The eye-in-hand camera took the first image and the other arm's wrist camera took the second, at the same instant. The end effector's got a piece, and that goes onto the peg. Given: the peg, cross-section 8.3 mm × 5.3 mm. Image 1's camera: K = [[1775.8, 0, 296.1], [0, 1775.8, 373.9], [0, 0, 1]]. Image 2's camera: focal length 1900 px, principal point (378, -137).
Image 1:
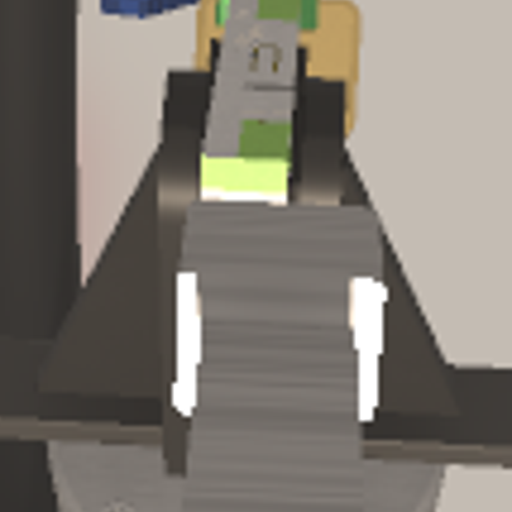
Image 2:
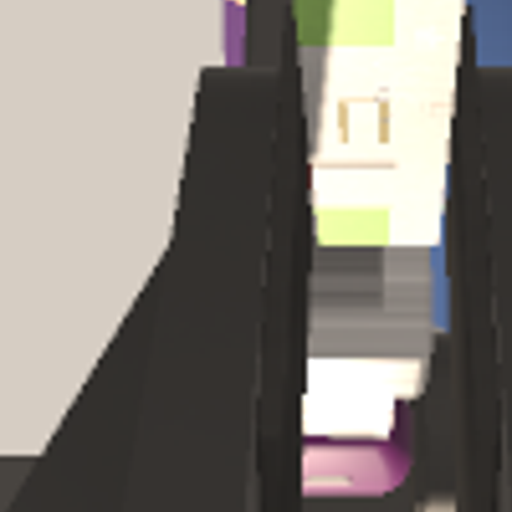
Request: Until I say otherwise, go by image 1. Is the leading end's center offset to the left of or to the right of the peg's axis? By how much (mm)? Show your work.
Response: Leading end at (280, 270), peg at (243, 184)
Gap along the axis ≈ 17.1 mm
Pushed straight on, it lands at (286, 187)
Its miss has a component of 42.9 px right
Scale that way ≈ 10.37 px/mm
Offset = 42.9 / 10.37 = 4.1 mm
Final answer: 4.1 mm right

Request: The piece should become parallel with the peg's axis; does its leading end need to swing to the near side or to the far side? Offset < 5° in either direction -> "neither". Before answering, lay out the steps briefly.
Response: If it were straight, the piece would be seen about 28° from end-on
It's seen about 29° from end-on
Its tail end leans 29 - 28 = 1° to the far side, so its leading end points to the near side
Final answer: neither

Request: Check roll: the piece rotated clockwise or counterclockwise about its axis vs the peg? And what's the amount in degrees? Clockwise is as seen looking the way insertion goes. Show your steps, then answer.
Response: Across its leading end, its midline runs from (186, 265) to (374, 274)
Matched to the peg, that would run from (186, 265) to (374, 274)
So it's rolled about 0°
Final answer: 0°

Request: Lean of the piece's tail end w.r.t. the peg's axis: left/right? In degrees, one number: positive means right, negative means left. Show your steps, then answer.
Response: Leading end at (280, 270)
30 mm back along its center line: (274, 467)
If it were straight, that would be at (266, 459)
The difference has a component of 8.8 px right
At about 13.54 px/mm, that's 8.8 / 13.54 = 0.6 mm
Its tail end leans asin(0.6 / 30) = 1° that way, so its leading end points left
Final answer: 1
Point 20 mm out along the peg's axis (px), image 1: (231, 282)
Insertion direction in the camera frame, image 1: [0.03, -0.52, 0.86]
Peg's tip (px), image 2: (378, 208)
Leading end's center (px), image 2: (326, 272)
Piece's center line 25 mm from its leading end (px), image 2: (327, 348)
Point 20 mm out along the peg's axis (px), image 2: (378, 280)
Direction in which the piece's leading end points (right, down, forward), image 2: [0.02, -0.47, -0.88]
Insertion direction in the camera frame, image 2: [0.00, -0.45, -0.89]
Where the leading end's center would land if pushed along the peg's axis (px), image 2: (320, 210)

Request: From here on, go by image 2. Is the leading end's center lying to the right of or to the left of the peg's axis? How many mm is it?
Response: 4.1 mm left

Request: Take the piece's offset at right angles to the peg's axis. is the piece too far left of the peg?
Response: yes
